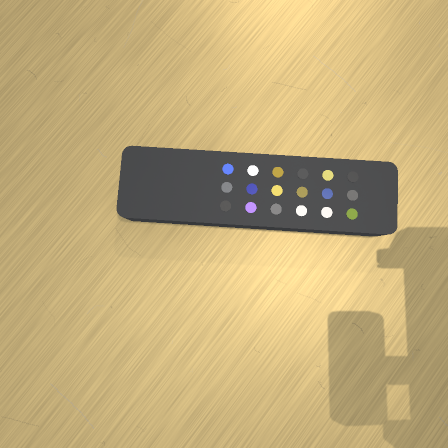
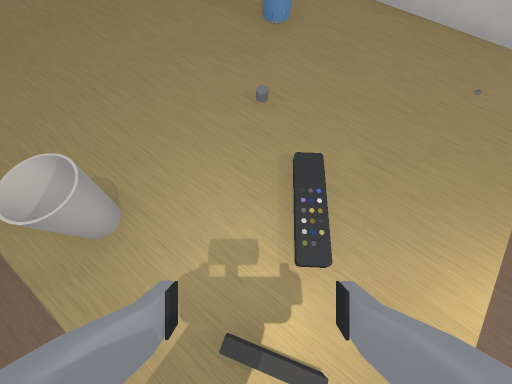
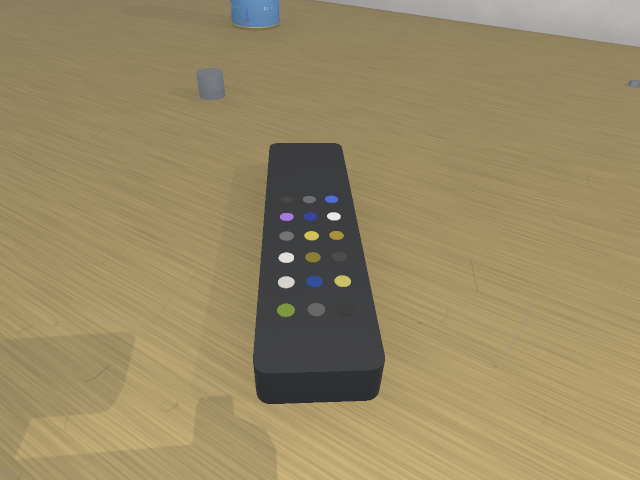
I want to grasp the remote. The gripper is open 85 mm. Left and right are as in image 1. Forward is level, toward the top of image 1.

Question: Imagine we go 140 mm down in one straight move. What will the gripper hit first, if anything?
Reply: Nothing
